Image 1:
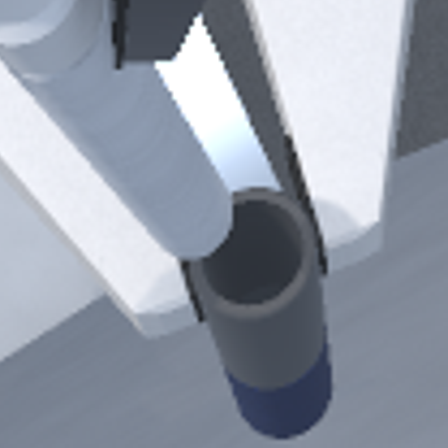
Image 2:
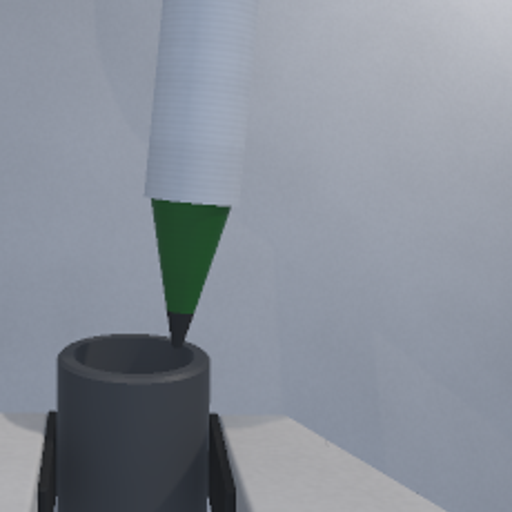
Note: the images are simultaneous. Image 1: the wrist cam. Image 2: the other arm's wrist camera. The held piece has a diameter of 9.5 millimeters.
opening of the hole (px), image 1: (251, 252)
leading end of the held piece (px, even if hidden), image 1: (212, 244)
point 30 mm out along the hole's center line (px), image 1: (228, 153)
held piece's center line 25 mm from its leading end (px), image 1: (175, 192)
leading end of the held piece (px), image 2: (176, 347)
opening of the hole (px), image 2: (133, 354)
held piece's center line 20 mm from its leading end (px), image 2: (196, 149)
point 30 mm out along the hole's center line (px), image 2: (137, 60)
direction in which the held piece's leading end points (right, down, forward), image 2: [-0.09, 1.00, 0.03]
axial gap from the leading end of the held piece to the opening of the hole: 1.4 mm
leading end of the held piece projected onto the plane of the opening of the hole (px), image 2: (176, 361)
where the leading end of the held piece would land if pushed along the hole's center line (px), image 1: (213, 248)
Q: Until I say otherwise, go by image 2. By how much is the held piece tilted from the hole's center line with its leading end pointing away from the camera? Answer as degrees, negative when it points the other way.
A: -5.5
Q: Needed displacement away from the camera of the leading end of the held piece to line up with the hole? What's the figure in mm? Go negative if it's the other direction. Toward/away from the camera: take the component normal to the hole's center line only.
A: 2.0
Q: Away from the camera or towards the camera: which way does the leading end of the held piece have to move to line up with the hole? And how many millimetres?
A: 2.0 mm away
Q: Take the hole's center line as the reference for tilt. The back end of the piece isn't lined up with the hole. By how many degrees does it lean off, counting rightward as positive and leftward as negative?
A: +4.5°
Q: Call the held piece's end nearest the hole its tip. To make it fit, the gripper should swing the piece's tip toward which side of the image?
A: Right
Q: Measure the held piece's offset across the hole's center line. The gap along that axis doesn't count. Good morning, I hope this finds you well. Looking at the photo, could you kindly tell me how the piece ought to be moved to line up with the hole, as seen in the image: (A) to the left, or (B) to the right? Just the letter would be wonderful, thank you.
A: A
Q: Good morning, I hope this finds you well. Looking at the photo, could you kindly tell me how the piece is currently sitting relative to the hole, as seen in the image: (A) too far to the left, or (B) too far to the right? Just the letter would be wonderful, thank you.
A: B
